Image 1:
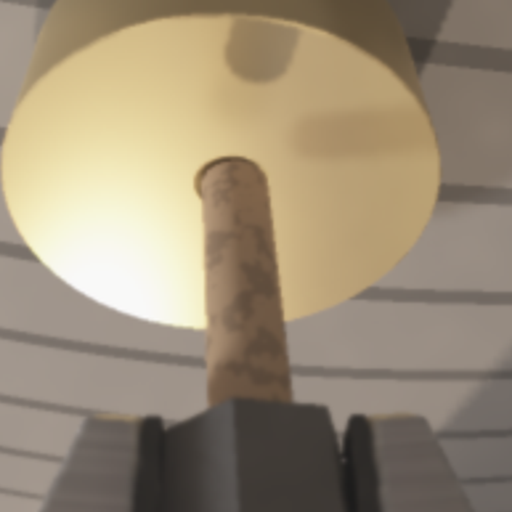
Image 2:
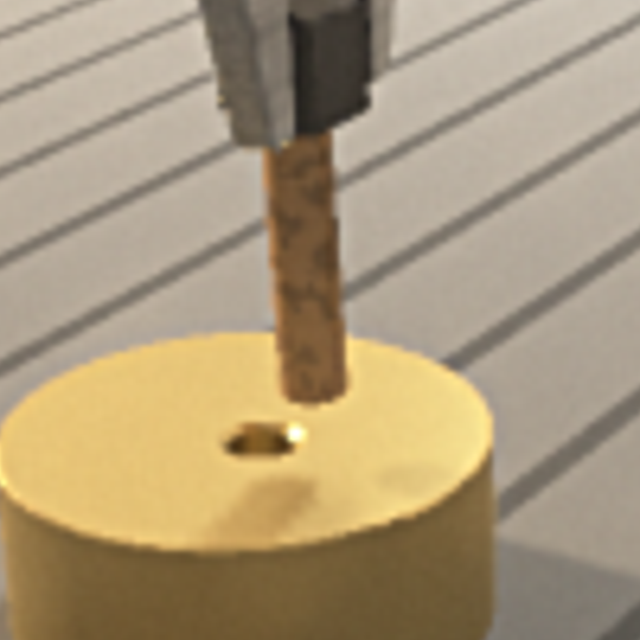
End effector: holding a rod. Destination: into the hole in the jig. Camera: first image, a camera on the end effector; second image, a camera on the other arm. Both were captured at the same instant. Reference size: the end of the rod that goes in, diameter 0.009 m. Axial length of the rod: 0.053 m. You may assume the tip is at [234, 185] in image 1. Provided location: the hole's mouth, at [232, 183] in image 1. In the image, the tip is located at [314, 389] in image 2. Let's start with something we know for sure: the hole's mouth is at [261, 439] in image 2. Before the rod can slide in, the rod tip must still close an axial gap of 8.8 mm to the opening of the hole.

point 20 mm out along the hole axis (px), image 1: [232, 287]
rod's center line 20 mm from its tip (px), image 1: [243, 301]
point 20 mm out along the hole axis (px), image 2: [253, 301]
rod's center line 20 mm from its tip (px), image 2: [304, 249]
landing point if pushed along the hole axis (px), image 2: [316, 450]
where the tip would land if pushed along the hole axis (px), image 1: [234, 142]
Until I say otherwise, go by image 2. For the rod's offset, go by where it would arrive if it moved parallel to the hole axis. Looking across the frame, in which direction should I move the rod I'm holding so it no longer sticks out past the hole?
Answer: To the left.
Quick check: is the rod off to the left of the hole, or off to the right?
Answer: It's off to the right.
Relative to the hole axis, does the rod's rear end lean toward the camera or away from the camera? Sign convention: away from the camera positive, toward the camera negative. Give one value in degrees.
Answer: -2
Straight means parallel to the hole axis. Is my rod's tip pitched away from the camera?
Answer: Yes.
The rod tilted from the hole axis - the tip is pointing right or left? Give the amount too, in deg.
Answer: right, 1°
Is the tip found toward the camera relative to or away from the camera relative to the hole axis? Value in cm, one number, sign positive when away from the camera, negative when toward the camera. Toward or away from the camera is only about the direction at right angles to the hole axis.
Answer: -0.40
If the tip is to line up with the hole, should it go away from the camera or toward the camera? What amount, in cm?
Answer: away, 0.40 cm
